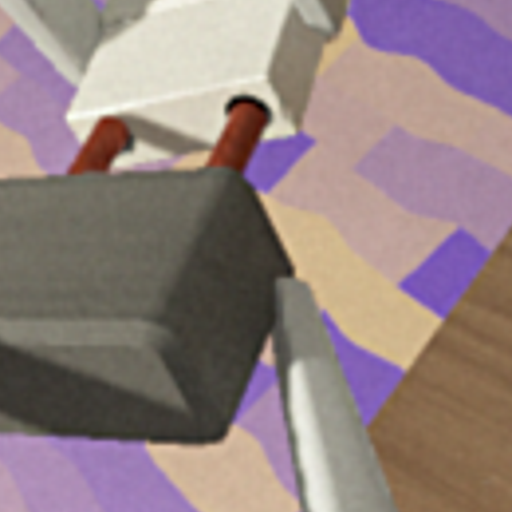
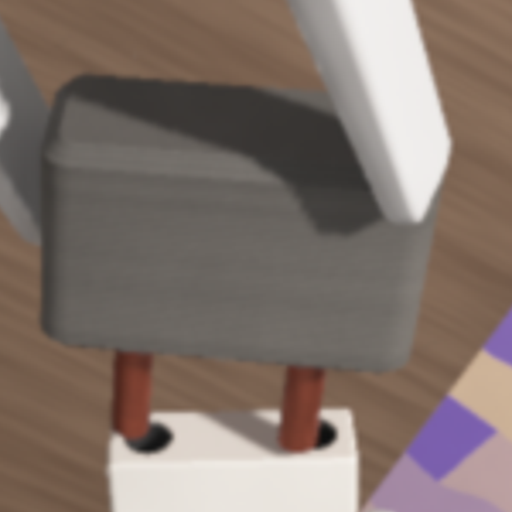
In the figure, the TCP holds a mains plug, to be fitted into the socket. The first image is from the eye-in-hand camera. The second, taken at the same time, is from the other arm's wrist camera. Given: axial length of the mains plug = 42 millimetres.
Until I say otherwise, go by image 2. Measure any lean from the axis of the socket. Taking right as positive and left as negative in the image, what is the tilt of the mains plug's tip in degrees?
-6°
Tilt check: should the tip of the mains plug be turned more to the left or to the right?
right
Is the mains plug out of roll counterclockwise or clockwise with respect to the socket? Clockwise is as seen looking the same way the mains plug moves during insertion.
clockwise
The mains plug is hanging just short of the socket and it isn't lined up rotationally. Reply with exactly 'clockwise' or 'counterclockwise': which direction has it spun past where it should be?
clockwise
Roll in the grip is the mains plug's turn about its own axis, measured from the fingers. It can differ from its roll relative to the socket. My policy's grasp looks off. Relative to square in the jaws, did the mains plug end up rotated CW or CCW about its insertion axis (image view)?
CCW
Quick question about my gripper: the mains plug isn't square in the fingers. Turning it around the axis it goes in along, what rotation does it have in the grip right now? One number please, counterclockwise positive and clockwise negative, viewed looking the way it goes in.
26°
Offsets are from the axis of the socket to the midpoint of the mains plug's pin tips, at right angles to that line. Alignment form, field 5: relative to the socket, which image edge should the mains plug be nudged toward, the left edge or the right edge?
Right edge
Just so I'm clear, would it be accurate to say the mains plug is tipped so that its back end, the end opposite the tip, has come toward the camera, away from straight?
Yes
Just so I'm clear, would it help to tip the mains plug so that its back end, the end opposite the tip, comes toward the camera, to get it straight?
No
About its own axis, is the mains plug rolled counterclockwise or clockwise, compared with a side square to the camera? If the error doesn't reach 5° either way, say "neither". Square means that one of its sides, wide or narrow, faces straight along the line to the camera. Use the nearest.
neither
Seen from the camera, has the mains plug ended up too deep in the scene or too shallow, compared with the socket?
Too shallow
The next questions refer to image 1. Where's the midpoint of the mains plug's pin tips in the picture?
(181, 120)
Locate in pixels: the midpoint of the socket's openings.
(179, 126)
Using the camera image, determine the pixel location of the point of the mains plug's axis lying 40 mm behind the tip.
(43, 376)
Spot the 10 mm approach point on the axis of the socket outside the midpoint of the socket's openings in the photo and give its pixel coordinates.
(157, 184)
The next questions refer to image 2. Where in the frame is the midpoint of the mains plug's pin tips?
(212, 436)
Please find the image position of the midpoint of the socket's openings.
(230, 435)
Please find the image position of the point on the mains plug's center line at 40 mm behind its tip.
(241, 136)
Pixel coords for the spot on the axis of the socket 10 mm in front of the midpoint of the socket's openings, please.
(227, 367)
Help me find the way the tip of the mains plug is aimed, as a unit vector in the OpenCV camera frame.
[-0.03, 0.83, 0.56]
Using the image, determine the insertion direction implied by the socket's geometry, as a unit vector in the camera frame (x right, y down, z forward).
[0.08, 0.85, 0.52]
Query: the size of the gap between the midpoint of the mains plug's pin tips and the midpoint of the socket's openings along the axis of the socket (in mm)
2.0 mm
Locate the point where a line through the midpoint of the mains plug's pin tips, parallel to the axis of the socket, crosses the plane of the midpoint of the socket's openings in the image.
(213, 449)
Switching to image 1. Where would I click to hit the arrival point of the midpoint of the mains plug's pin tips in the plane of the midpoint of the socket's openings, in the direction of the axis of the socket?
(185, 109)
